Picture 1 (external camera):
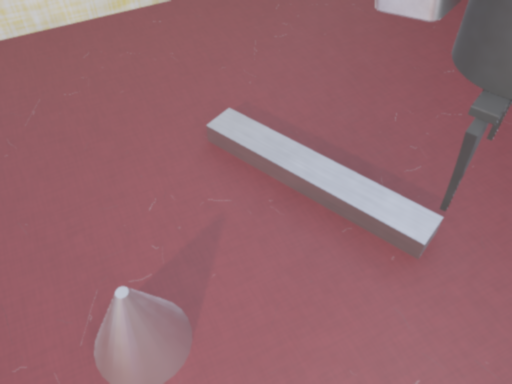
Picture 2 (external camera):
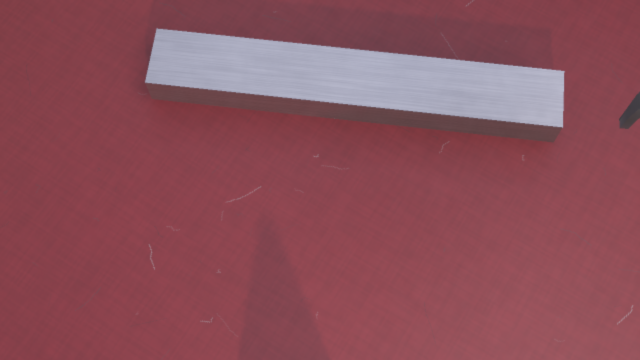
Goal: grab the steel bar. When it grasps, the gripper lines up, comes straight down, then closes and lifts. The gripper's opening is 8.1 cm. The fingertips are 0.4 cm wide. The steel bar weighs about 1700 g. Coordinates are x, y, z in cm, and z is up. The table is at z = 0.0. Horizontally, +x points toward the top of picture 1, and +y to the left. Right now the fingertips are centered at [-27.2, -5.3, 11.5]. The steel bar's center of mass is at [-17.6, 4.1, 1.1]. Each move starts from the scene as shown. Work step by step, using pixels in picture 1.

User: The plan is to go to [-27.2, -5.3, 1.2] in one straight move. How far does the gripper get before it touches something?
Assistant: Path of the gripper's tip: [468, 171] to [430, 252]
Height above the table: 11.5 cm to 1.2 cm
Nothing is in the way.
Answer: All the way

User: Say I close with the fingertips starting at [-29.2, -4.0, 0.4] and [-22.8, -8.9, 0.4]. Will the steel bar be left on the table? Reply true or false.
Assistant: Open fingertips: [417, 278] and [454, 218]
Their height above the table: 0.4 cm
Way in: clear.
Between the pads: nothing. They close 0.5 cm to the side of it.
Answer: true
